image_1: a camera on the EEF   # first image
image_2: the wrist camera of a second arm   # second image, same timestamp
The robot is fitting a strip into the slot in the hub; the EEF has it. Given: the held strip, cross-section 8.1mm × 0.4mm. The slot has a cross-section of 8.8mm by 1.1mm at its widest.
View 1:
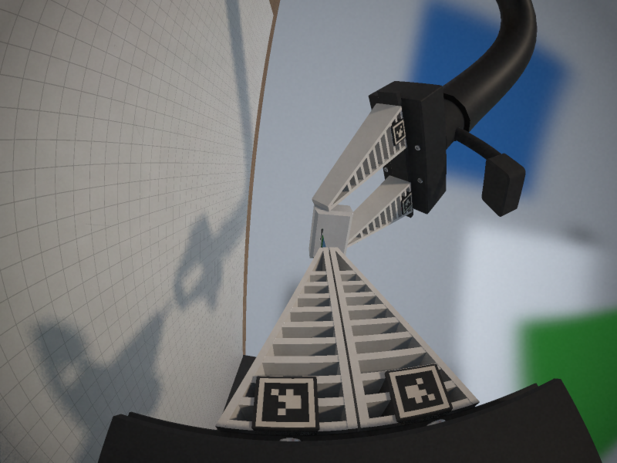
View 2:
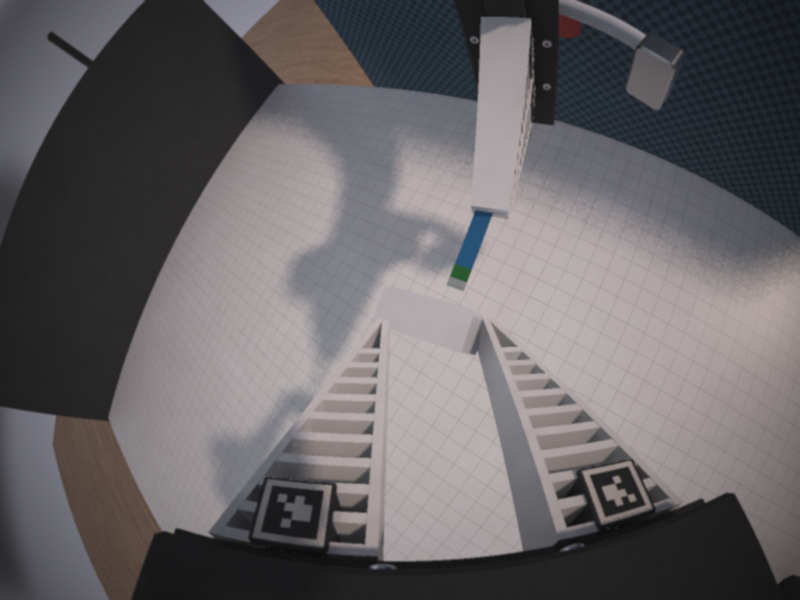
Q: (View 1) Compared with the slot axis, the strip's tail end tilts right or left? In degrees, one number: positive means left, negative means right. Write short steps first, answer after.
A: Leading end at [321, 238]
10 mm back along its center line: [322, 244]
If it were straight, that would be at [322, 245]
The difference has a component of 0.3 px right
At about 1.62 px/mm, that's 0.3 / 1.62 = 0.2 mm
Its tail end leans asin(0.2 / 10) = 1° that way, so its leading end points left
Final answer: -1
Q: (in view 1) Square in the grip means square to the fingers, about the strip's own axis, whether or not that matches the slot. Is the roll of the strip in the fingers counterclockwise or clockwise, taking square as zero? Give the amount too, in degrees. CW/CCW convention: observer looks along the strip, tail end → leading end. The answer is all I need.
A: clockwise, 5°
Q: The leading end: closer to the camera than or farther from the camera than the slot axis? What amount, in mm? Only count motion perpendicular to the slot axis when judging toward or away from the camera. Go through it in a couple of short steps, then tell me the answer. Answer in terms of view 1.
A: View 1: leading end at [321, 238], slot at [321, 234]
View 2: leading end at [454, 288], slot at [446, 305]
Let g be the gap along the axis, d the offset away from view 1's camera, and s the offset to the right in view 1
s ≈ -0.6 mm
In view 1 it looks 2.4 mm out along the axis: 0.44 g + 0.9 d = 2.4
In view 2 it looks 8.0 mm out along the axis: 1.0 g + 0.08 s = 8.0
Solving: g = 8.0 mm, d = -1.3 mm
Final answer: closer, 1.3 mm
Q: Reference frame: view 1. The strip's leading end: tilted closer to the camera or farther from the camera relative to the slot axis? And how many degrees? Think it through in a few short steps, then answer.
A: If it were straight, the strip would be seen about 27° from end-on
It's seen about 23° from end-on
Its tail end leans 27 - 23 = 4° closer to the camera, so its leading end points farther from the camera
Final answer: farther, 4°
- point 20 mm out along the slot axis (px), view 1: [324, 249]
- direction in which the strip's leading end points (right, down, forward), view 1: [-0.04, -0.35, 0.94]
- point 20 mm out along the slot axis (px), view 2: [459, 260]
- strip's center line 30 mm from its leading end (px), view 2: [479, 224]
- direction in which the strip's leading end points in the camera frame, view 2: [-0.38, 0.93, -0.02]
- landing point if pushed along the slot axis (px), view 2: [449, 306]
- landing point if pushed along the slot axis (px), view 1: [320, 233]
